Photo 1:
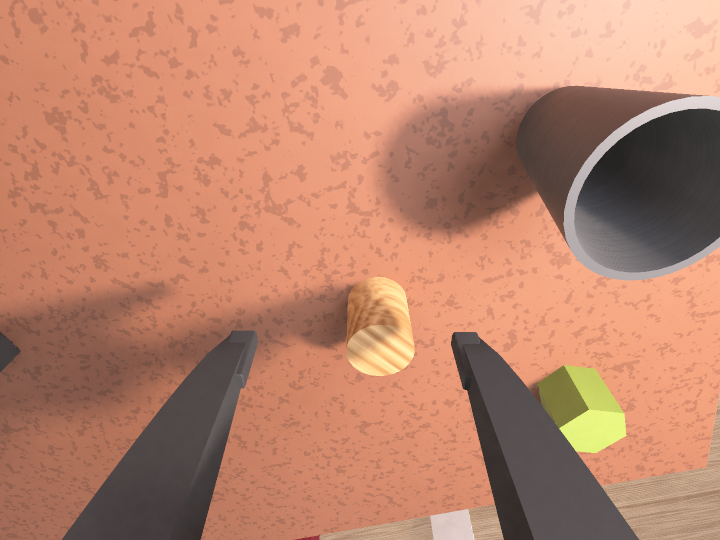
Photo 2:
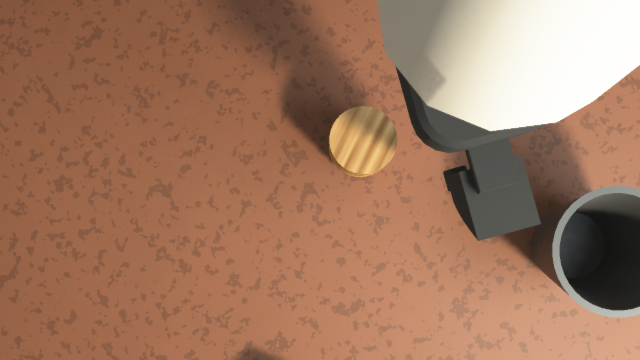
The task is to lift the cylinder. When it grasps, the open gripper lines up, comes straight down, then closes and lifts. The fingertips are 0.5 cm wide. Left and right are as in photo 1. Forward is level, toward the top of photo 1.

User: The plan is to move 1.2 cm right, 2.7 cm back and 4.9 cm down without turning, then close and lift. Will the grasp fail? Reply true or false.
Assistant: false

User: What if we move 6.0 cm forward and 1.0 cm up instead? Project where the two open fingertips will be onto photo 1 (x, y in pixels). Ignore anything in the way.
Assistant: (228, 219) and (477, 222)

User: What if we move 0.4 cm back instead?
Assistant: (258, 344) and (450, 345)

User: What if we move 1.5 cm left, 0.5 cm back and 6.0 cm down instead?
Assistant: (252, 272) and (402, 273)

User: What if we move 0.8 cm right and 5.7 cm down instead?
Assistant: (292, 267) and (445, 268)
